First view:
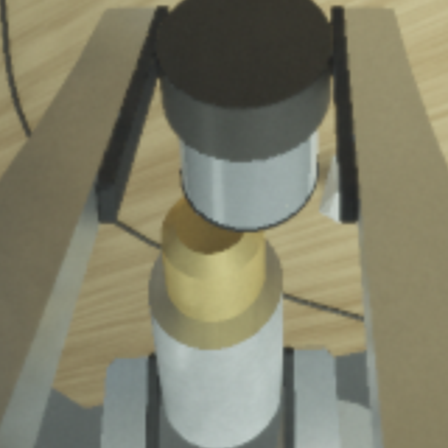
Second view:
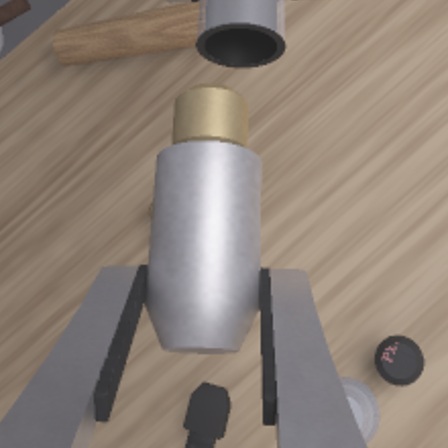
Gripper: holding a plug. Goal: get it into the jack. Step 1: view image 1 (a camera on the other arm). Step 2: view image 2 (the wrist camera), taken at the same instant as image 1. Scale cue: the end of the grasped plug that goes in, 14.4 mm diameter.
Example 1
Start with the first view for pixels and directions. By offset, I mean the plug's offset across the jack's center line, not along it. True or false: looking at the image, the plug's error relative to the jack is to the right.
False
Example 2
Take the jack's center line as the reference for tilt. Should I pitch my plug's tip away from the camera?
No.
